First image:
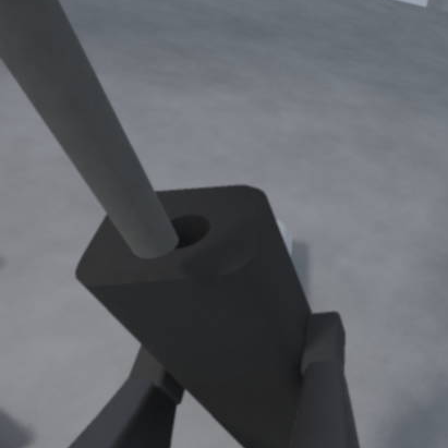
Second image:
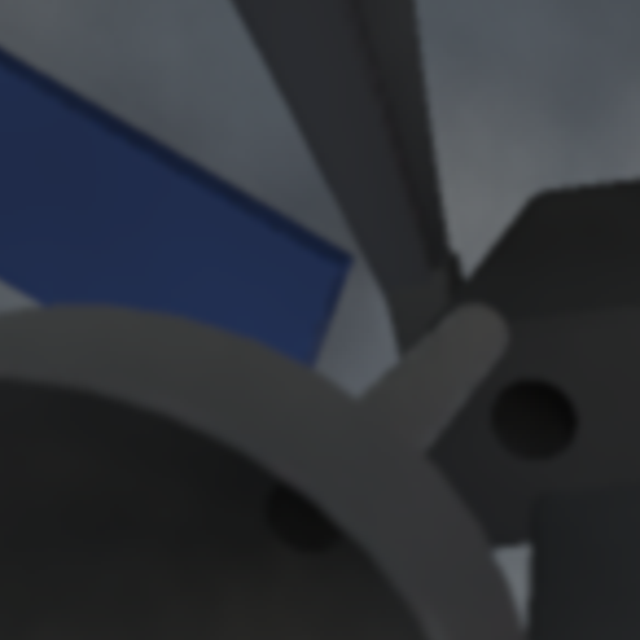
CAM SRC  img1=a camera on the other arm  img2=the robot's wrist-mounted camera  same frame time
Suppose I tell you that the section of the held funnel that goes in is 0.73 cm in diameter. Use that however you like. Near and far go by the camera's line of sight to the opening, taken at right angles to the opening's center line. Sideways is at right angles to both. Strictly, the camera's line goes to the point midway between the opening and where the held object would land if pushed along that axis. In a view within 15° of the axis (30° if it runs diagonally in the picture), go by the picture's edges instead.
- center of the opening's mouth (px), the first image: (183, 231)
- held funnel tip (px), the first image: (155, 243)
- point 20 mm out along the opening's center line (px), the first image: (111, 115)
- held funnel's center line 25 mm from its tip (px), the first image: (39, 46)
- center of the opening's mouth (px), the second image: (534, 420)
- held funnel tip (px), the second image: (476, 333)
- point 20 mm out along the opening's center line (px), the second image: (503, 486)
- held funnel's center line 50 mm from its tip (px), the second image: (293, 528)
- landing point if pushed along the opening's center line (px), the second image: (488, 315)
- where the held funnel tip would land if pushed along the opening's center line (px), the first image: (179, 278)
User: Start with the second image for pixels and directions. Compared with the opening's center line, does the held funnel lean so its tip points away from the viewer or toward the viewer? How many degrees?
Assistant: toward, 3°
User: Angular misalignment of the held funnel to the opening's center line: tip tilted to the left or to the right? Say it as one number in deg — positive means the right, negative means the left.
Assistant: 4
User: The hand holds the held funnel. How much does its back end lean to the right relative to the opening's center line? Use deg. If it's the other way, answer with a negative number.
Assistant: -4
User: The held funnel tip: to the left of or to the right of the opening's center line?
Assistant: left
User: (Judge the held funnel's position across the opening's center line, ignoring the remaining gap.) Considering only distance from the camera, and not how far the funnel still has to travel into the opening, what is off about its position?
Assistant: It is too close to the camera
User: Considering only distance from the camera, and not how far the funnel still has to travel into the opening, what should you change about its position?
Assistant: Move it farther from the camera
